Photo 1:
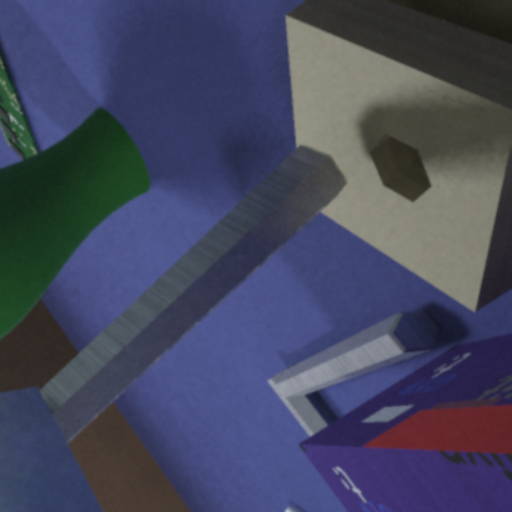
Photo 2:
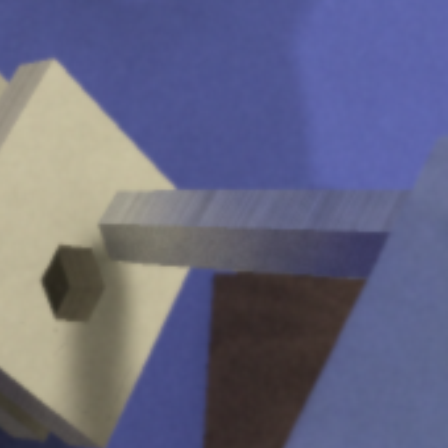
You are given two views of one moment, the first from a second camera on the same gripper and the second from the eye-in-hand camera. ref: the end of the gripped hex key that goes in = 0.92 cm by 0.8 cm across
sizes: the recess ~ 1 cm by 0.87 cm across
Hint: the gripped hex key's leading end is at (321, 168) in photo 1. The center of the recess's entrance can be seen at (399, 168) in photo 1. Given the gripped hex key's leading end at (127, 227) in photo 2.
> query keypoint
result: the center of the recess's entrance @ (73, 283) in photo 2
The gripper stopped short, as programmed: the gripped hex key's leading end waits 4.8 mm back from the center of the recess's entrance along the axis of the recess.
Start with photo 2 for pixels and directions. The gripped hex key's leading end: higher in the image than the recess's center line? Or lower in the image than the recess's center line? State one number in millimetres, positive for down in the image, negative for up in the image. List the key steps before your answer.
Leading end at (127, 227), recess at (73, 283)
Gap along the axis ≈ 4.8 mm
Pushed straight in, it lands at (99, 228)
Its miss has a component of 54.4 px up in the image
Scale that way ≈ 8.59 px/mm
Offset = 54.4 / 8.59 = 6.3 mm
Answer: -6.3

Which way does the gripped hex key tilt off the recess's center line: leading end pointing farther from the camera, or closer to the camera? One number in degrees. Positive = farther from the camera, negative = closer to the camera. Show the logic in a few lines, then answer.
If it were straight, the gripped hex key would be seen about 43° from end-on
It's seen about 35° from end-on
Its tail end leans 43 - 35 = 8° closer to the camera, so its leading end points farther from the camera
Answer: 8

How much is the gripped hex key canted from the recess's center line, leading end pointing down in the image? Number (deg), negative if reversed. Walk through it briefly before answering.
Leading end at (127, 227)
30 mm back along its center line: (306, 233)
If it were straight, that would be at (335, 219)
The difference has a component of 14.3 px down in the image
At about 10.17 px/mm, that's 14.3 / 10.17 = 1.4 mm
Its tail end leans asin(1.4 / 30) = 3° that way, so its leading end points up in the image
Answer: -3

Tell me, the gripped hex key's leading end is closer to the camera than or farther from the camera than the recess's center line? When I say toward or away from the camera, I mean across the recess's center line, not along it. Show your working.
Photo 2: leading end at (127, 227), recess at (73, 283)
Photo 1: leading end at (321, 168), recess at (399, 168)
Let g be the gap along the axis, d the offset away from photo 2's camera, and s the offset downward in photo 2
s ≈ -6.3 mm
In photo 2 it looks 6.2 mm out along the axis: 0.65 g + 0.76 d + 0.03 s = 6.2
In photo 1 it looks 6.5 mm out along the axis: 0.88 g - 0.14 d - 0.46 s = 6.5
Solving: g = 4.8 mm, d = 4.3 mm
Answer: farther
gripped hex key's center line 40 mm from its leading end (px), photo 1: (97, 376)
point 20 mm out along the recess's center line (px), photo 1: (258, 265)
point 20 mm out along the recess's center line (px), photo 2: (198, 284)
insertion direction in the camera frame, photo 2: [-0.81, 0.03, 0.58]
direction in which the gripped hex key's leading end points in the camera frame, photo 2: [-0.72, -0.02, 0.69]
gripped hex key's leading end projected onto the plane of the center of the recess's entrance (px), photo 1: (354, 145)
